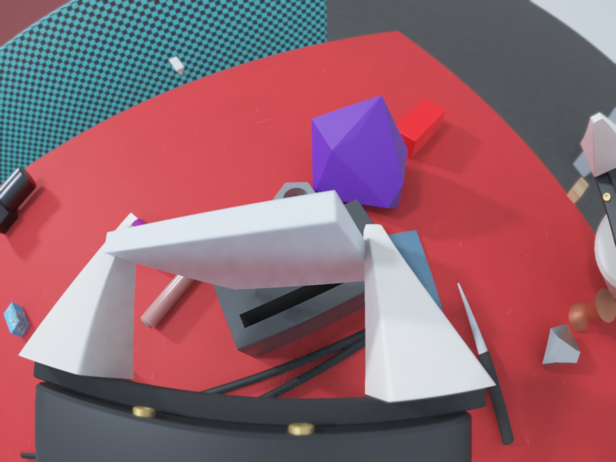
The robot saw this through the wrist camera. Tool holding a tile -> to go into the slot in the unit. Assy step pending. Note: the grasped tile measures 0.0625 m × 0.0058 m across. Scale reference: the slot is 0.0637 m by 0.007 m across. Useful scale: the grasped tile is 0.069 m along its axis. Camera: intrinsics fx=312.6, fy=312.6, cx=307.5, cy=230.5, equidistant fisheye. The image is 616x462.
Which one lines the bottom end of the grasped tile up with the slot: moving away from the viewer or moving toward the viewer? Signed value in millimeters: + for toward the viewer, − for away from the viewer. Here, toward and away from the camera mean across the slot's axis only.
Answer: 0
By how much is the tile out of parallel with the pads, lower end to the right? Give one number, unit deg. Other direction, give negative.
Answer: +19
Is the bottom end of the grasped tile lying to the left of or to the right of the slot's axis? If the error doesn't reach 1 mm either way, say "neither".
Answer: neither
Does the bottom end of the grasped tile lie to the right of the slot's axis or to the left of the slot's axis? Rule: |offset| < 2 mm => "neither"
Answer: neither
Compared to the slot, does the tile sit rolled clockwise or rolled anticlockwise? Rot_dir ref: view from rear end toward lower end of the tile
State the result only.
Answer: clockwise
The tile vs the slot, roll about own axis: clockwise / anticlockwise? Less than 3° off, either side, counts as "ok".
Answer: clockwise
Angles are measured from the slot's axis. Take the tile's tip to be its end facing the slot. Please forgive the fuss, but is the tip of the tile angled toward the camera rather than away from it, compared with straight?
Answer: No
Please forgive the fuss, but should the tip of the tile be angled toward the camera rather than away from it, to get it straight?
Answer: Yes
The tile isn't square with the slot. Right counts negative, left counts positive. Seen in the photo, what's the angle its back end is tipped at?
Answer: 18°
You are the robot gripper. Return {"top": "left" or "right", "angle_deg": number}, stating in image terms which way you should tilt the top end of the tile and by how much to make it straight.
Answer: {"top": "right", "angle_deg": 18}
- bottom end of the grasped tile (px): (301, 278)
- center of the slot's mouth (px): (304, 293)
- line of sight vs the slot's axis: 17°
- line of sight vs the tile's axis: 22°
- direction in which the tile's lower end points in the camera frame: [0.32, 0.29, 0.90]
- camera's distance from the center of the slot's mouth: 14.6 cm
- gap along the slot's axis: 20 mm
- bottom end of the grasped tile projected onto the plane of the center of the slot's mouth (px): (304, 293)
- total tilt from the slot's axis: 19°
